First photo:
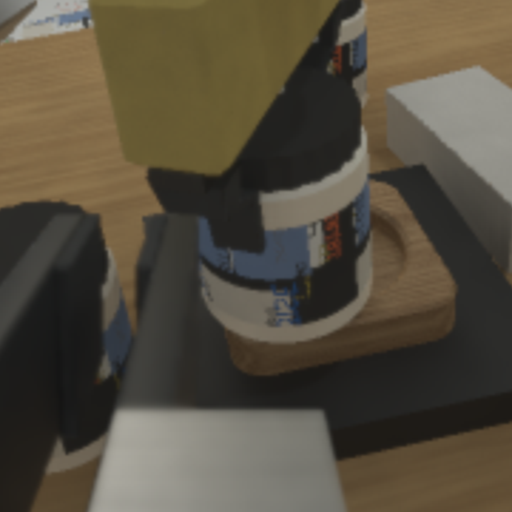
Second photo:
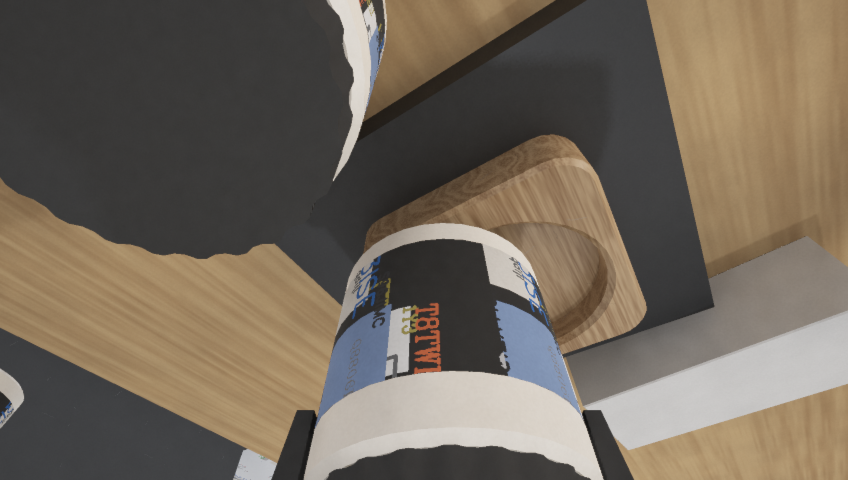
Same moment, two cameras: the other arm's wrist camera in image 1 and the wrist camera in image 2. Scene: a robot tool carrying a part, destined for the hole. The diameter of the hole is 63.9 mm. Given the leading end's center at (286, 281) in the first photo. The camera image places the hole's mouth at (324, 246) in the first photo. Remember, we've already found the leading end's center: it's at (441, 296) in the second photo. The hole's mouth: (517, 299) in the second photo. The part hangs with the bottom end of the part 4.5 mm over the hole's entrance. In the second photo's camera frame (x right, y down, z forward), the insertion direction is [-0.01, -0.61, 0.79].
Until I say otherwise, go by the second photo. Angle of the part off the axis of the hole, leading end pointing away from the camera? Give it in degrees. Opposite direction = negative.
1
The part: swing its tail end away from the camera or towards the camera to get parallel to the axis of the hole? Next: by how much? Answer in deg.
away, 1°
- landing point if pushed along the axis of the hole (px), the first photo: (287, 290)
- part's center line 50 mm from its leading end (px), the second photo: (448, 448)
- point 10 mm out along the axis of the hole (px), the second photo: (523, 321)
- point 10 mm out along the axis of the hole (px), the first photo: (323, 227)
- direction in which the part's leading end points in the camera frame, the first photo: [0.13, 0.86, 0.50]
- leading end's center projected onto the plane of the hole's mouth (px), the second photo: (440, 286)
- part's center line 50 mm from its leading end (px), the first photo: (274, 171)
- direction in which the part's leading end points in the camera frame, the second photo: [0.00, -0.60, 0.80]
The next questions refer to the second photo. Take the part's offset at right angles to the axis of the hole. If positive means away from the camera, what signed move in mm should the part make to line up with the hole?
+11.9 mm
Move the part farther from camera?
Yes
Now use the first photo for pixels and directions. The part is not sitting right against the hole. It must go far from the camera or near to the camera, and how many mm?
Far from the camera, by 23.7 mm.
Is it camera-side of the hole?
Yes.
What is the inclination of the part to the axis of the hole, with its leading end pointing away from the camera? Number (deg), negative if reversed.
0
